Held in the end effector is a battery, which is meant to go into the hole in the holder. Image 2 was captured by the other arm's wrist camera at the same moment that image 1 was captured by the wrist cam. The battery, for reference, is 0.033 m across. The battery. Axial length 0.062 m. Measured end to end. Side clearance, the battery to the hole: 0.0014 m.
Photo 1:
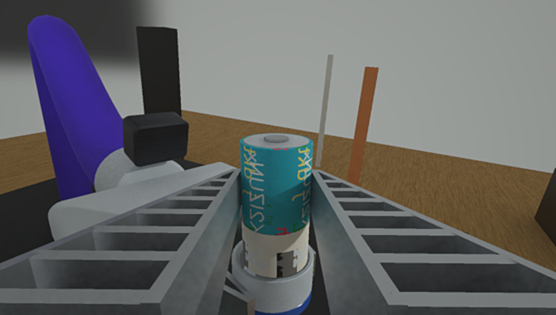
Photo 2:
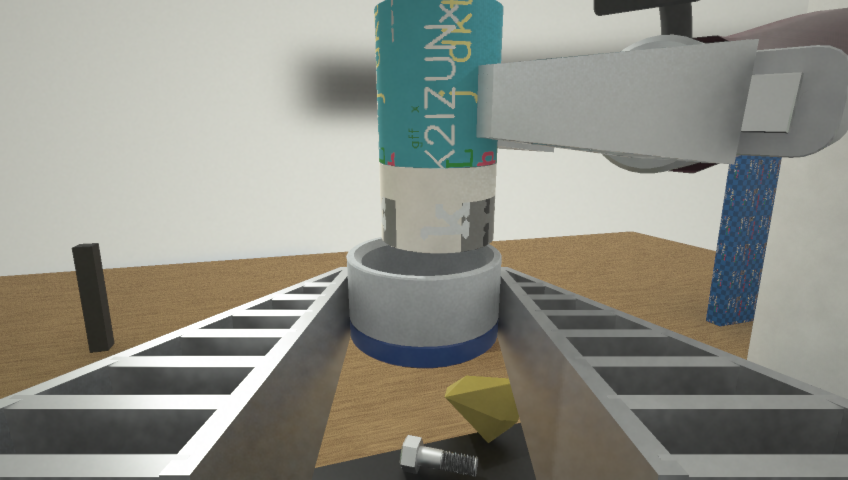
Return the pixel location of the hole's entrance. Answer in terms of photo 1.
(272, 253)
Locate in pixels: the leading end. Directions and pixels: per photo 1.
(275, 256)
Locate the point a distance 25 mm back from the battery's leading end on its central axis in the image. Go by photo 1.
(275, 212)
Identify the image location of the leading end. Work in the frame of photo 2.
(437, 236)
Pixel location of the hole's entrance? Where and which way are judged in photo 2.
(424, 251)
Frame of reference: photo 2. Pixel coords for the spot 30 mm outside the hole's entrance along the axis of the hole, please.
(424, 144)
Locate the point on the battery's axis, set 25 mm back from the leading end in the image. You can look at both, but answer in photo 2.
(437, 151)
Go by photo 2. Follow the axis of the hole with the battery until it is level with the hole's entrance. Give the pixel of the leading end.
(437, 246)
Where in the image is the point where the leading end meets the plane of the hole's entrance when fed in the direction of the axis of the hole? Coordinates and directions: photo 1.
(275, 261)
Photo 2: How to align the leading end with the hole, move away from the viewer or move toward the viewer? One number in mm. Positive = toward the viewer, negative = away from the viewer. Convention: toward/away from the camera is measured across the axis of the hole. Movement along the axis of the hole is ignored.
5.5
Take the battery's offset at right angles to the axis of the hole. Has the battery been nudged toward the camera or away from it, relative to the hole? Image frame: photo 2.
Away from it
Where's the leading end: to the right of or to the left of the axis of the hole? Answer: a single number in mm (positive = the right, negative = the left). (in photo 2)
3.9
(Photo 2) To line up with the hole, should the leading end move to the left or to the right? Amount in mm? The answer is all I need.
3.9 mm left
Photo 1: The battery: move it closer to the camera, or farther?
Farther
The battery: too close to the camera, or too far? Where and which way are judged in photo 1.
Too close
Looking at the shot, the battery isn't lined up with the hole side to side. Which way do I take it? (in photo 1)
Left
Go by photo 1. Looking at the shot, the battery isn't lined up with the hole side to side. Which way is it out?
Right
